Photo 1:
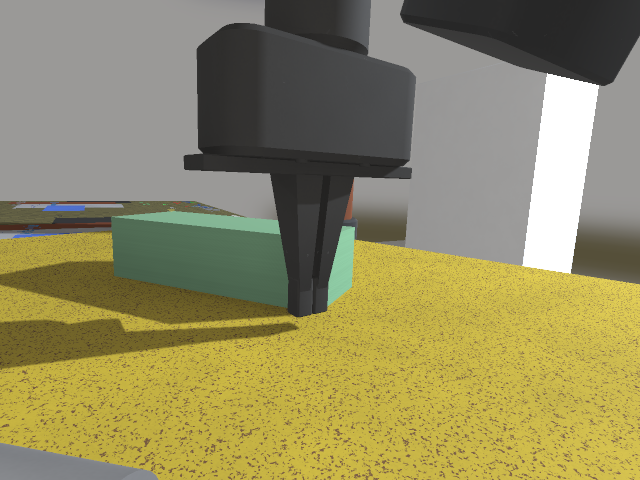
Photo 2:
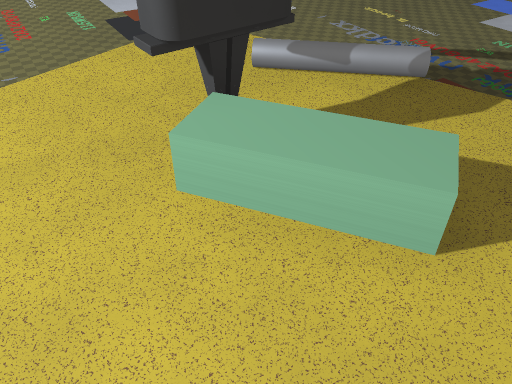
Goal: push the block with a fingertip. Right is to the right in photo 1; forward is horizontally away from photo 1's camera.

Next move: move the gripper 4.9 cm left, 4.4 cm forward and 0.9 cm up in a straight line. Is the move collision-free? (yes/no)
no
